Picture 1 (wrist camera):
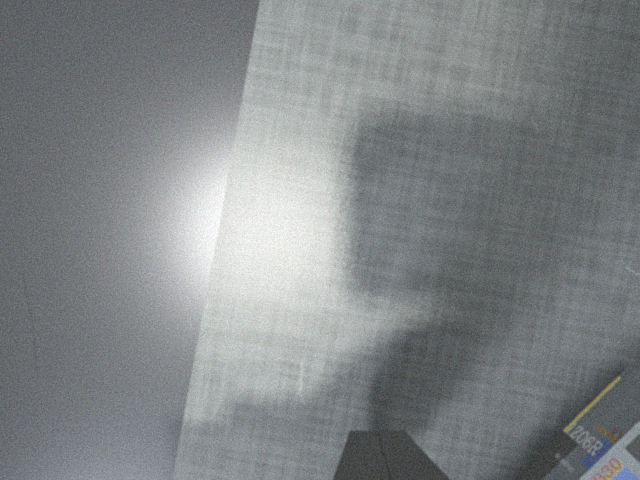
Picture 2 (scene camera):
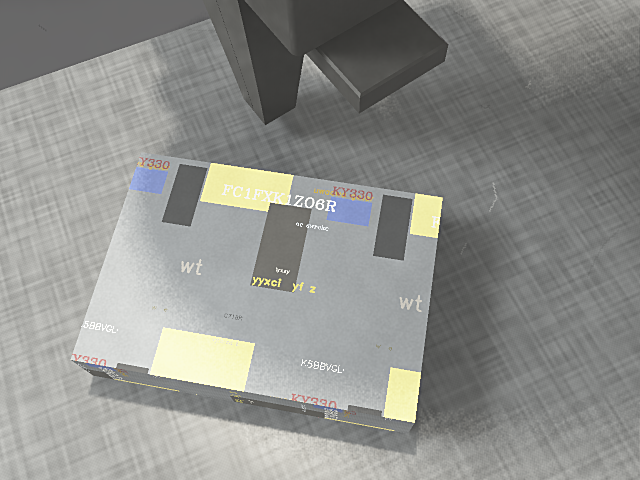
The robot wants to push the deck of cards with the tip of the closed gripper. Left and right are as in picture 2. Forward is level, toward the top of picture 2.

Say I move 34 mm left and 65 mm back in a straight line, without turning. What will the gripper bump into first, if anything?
The deck of cards
